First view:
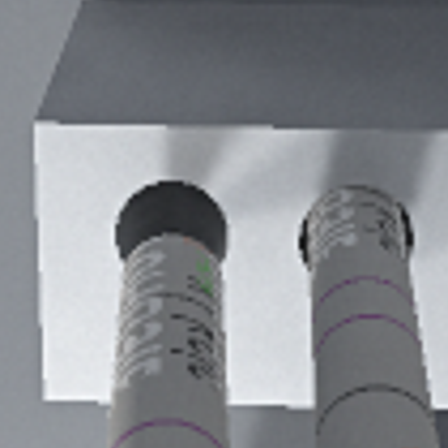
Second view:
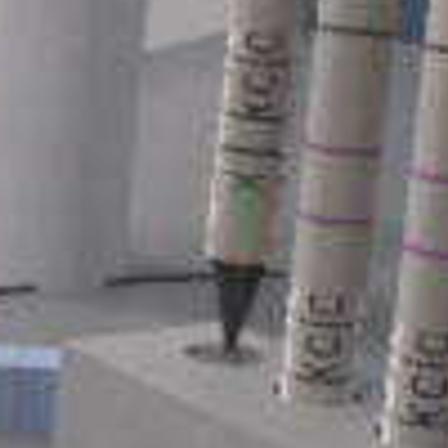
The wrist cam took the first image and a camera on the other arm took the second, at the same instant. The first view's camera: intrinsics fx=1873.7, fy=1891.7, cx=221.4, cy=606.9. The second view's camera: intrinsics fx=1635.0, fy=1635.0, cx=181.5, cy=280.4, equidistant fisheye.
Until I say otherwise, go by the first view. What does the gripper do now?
Tilt the held marker's back end 2 degrees left, pivoting on its leading end. Then push it straight in.

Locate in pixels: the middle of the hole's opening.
(172, 236)

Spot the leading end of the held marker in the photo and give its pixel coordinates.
(173, 232)

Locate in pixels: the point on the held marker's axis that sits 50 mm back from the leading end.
(169, 399)

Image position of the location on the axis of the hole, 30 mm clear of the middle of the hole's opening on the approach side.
(158, 326)

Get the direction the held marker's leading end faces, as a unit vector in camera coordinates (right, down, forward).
[-0.01, -0.52, 0.86]

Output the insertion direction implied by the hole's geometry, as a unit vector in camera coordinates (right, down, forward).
[0.03, -0.51, 0.86]

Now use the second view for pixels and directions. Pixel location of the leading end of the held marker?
(229, 352)

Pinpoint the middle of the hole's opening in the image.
(225, 353)

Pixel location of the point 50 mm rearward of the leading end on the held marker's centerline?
(262, 67)

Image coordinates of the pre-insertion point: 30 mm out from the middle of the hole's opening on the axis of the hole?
(241, 183)

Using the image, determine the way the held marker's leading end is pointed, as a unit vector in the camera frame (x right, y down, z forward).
[-0.10, 0.96, 0.27]

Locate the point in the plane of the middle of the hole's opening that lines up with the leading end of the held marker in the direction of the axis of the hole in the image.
(229, 353)

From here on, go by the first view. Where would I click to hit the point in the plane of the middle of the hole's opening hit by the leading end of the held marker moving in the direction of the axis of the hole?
(173, 232)

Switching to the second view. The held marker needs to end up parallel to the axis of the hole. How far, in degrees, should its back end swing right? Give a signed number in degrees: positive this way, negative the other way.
-1

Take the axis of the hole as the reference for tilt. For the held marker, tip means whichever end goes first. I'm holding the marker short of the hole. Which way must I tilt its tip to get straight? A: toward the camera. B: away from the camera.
A

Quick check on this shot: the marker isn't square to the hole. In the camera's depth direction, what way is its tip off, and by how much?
Away from the camera, 2°

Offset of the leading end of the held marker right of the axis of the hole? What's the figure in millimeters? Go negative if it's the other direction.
0.6
